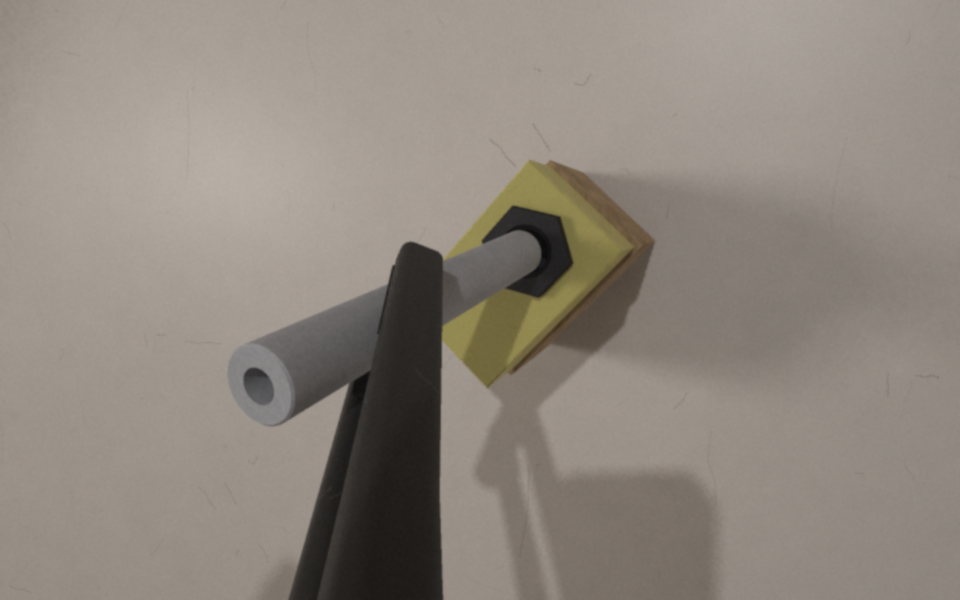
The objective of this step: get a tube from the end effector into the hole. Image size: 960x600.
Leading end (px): (520,252)
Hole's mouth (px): (524,251)
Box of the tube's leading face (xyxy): [499, 230, 541, 274]
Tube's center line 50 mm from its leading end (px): (432,297)
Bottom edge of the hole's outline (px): (528,273)
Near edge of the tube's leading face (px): (540,249)
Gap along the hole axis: 5.0 mm
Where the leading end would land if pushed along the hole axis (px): (525,251)

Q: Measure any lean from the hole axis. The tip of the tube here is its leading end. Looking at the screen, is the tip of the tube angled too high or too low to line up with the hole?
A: Too high

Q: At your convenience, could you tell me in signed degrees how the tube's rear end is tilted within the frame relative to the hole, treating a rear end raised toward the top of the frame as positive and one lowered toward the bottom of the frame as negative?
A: -7°

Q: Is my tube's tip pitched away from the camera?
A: No.

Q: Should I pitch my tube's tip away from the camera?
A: Yes.

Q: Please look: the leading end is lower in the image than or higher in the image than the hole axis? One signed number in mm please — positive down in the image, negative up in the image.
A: 0.0
